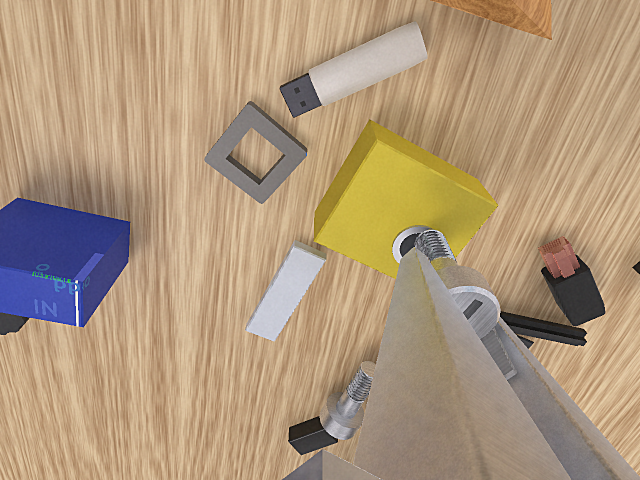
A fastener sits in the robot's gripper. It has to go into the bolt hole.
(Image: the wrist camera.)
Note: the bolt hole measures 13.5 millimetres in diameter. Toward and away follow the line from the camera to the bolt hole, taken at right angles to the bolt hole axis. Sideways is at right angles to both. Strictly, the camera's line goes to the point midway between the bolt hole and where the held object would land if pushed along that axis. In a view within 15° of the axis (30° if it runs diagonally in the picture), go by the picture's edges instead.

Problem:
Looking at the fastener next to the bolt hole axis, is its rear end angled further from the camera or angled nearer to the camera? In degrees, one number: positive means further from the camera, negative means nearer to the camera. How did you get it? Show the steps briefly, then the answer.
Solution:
Tip at [429, 242]
30 mm back along its center line: [449, 289]
If it were straight, that would be at [449, 289]
The difference has a component of 0.0 px further from the camera
At about 2.42 px/mm, that's 0.0 / 2.42 = 0.0 mm
Its rear end leans asin(0.0 / 30) = 0° that way
=> 0
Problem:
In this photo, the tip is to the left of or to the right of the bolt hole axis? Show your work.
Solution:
Tip at [429, 242], bolt hole at [417, 248]
Gap along the axis ≈ 0.7 mm
Pushed straight in, it lands at [429, 241]
Its miss has a component of 14.1 px to the right
Scale that way ≈ 2.65 px/mm
Offset = 14.1 / 2.65 = 5.3 mm
=> right
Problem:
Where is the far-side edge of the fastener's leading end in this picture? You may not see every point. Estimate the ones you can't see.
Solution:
[434, 253]
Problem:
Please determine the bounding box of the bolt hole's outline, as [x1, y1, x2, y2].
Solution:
[399, 233, 434, 262]
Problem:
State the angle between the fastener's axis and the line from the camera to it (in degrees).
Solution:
33°
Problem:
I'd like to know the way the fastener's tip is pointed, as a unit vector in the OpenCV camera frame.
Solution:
[0.00, -0.51, 0.86]
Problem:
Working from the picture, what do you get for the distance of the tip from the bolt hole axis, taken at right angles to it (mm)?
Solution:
5.4 mm
